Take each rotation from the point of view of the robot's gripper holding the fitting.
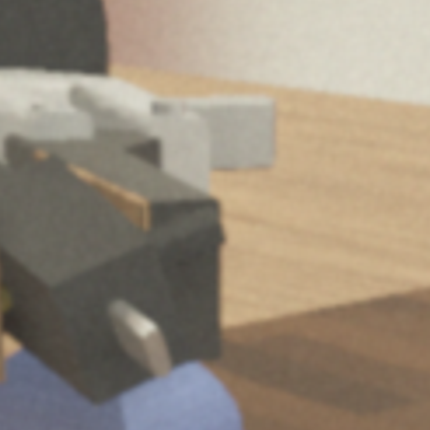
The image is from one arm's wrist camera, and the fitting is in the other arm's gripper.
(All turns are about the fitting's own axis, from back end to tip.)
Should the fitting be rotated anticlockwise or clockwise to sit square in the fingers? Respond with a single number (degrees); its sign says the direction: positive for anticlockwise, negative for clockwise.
19
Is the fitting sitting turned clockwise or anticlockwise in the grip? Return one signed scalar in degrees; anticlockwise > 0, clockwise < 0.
-19
